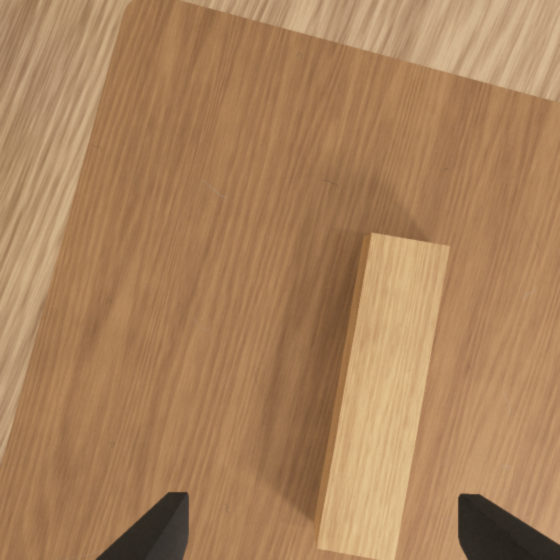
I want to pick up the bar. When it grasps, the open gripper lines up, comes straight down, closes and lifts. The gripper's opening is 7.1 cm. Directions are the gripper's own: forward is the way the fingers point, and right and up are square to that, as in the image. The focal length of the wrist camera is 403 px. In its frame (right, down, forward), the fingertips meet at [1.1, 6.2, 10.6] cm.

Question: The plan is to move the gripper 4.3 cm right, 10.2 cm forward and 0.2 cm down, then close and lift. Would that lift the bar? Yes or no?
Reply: No

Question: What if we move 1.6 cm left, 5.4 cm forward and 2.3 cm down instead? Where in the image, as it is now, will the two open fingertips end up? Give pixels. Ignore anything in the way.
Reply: [182, 492] and [360, 493]

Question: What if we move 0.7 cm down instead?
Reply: [188, 543] and [457, 545]

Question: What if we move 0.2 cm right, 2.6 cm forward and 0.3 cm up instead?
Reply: [214, 459] and [431, 460]
